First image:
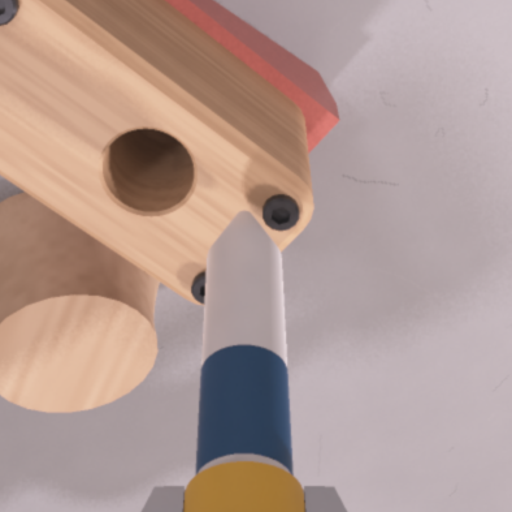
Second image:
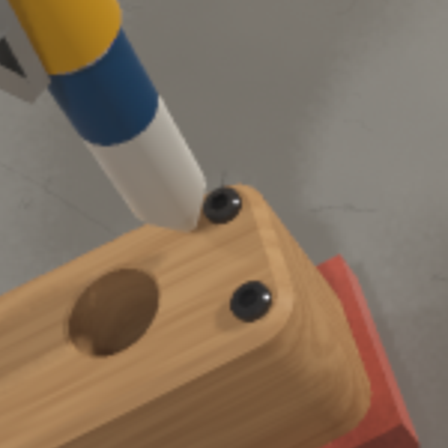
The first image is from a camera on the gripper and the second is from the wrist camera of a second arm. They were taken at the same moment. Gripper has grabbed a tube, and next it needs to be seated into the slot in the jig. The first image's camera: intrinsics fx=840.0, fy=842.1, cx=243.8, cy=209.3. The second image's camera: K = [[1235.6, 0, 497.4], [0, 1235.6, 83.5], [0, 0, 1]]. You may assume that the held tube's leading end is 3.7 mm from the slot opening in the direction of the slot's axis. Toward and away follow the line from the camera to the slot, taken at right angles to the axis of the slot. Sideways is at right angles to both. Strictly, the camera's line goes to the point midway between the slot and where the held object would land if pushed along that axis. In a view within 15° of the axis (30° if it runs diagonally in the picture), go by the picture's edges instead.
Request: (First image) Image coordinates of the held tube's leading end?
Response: (244, 217)

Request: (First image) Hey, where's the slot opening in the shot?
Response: (147, 172)

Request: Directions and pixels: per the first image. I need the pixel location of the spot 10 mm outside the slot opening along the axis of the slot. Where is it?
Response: (139, 204)

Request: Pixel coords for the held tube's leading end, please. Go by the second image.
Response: (187, 224)

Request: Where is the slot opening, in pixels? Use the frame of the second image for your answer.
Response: (111, 310)

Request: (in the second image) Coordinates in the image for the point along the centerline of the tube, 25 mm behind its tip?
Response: (129, 130)

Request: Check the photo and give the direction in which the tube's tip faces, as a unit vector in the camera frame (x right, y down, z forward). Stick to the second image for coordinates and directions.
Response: [0.09, 0.56, 0.82]

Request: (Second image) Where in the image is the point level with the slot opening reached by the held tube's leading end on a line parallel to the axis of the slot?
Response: (198, 237)

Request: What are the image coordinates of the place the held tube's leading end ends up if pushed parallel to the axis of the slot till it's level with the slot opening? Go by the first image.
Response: (244, 205)

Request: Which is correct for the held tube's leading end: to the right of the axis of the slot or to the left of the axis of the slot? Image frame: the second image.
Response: right

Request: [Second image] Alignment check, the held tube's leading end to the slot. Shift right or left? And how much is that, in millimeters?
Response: 15 mm left

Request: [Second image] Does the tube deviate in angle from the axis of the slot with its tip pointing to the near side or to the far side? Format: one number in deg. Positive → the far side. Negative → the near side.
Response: 10

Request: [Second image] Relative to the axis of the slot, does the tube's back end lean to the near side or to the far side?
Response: near side

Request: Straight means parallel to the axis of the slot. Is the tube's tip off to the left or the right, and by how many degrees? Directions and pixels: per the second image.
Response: The left, 4°

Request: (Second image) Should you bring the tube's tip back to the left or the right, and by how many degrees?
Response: The right, 4°
